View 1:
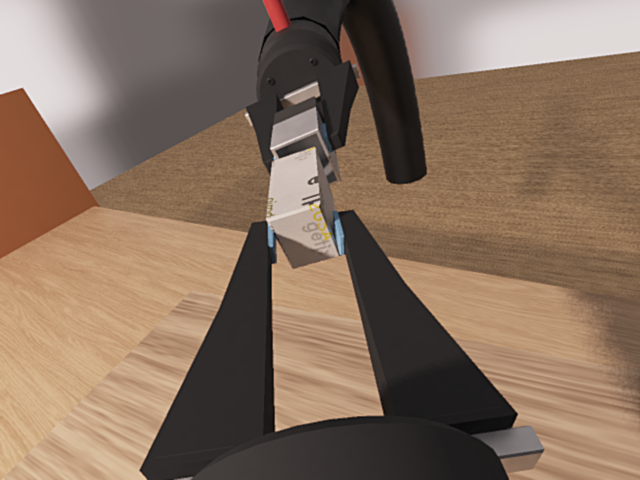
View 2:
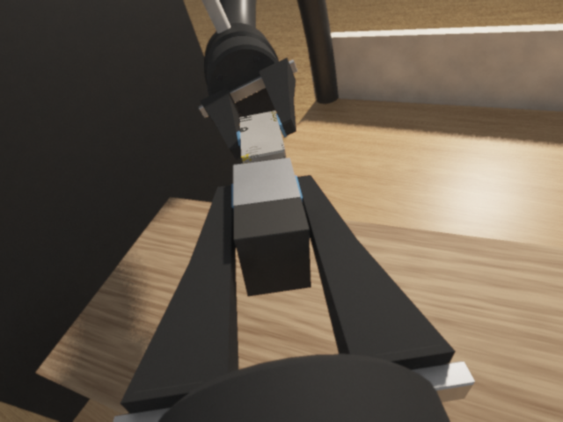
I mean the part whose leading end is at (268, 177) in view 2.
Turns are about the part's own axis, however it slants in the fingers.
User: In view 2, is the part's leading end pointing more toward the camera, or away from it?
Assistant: Toward
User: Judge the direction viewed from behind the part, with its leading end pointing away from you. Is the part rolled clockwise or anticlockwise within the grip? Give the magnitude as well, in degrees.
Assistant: 14 degrees anticlockwise
